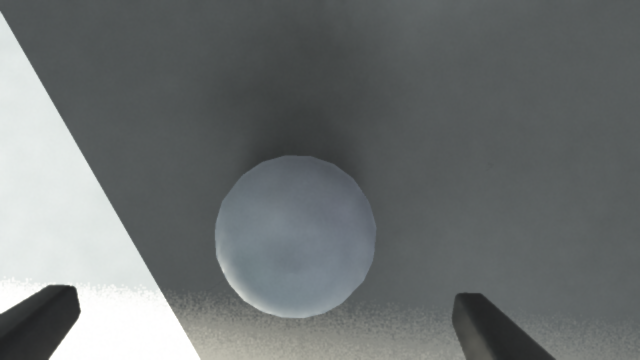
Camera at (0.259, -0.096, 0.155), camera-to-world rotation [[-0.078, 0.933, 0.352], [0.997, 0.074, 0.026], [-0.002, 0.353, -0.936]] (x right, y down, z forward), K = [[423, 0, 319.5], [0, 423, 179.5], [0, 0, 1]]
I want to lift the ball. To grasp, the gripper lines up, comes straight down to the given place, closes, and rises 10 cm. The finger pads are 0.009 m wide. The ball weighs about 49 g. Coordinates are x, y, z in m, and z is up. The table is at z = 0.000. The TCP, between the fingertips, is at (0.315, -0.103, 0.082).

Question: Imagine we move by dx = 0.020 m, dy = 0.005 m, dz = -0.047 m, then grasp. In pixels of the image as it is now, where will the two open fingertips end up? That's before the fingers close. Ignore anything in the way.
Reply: (178, 263) and (415, 268)

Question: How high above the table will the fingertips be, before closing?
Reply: 0.035 m

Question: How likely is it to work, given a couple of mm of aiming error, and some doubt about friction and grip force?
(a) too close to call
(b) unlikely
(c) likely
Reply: a

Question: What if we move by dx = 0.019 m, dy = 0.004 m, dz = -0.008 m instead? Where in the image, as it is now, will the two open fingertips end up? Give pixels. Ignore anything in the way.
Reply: (124, 346) and (447, 353)

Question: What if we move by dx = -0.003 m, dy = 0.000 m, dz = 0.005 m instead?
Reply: (63, 301) and (464, 309)

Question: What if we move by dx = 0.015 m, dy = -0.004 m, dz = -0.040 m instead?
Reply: (143, 258) and (394, 263)

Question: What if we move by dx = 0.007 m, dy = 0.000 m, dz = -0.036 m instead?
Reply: (148, 244) and (412, 249)
